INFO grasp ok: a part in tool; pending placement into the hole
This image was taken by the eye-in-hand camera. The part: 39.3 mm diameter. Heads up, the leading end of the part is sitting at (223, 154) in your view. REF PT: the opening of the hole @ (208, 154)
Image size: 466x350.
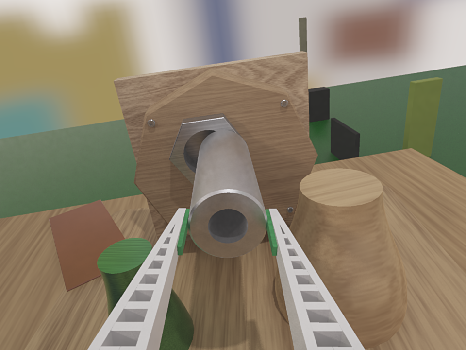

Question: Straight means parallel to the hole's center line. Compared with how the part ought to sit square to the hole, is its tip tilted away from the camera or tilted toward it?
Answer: Away from the camera
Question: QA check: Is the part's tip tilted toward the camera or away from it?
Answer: The tip is tilted 2.4° away from the camera.
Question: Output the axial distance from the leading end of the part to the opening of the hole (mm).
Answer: 1 mm
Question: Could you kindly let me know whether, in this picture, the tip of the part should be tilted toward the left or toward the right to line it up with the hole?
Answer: The tip should be tilted toward the left.
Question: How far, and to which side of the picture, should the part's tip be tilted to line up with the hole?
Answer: 2.2° to the left
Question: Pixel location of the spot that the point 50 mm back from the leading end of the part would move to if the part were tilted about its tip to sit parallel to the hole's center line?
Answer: (228, 182)
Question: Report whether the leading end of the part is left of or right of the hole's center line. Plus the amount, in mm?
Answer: Right, 12 mm
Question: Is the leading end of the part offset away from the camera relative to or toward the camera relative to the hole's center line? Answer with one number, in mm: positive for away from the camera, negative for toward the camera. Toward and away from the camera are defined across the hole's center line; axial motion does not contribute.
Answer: 1
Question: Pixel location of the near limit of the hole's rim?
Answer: (205, 130)
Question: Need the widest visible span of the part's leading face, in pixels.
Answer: 50 px
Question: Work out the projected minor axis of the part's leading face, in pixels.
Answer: 47 px
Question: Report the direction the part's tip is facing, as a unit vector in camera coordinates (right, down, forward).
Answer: [-0.04, -0.40, 0.92]
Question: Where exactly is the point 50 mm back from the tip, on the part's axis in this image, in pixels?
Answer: (225, 179)
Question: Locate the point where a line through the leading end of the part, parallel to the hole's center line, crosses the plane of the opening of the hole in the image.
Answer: (223, 153)
